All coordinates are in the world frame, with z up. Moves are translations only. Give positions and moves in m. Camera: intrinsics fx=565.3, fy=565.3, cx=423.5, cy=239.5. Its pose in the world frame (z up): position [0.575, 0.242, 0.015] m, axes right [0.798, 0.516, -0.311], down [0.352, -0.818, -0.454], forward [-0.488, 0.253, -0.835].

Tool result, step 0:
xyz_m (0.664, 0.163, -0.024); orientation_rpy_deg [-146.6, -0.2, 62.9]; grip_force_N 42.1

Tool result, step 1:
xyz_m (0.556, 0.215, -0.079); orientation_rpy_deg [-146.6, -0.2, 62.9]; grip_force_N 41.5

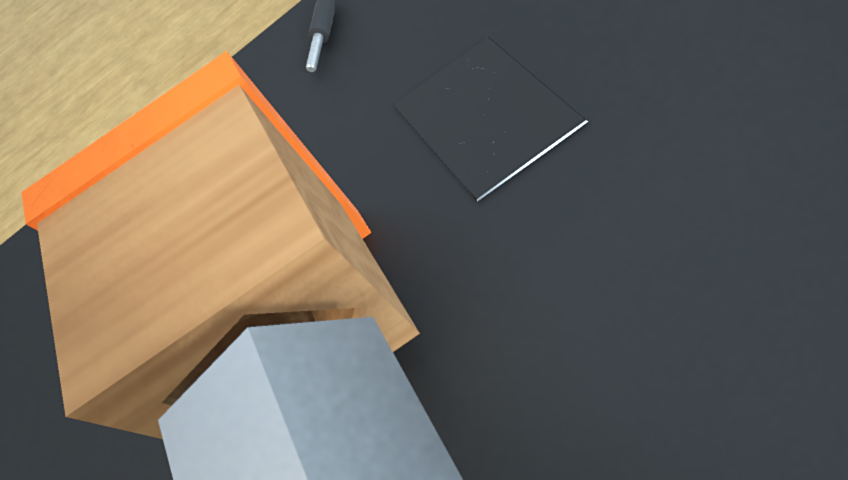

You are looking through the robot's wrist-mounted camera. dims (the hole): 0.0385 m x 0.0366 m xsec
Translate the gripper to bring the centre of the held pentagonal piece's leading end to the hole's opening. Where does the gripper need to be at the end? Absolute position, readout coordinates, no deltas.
(0.544, 0.215, -0.092)

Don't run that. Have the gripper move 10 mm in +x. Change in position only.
(0.010, 0.000, 0.000)

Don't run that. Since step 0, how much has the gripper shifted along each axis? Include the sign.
(-0.108, 0.052, -0.055)
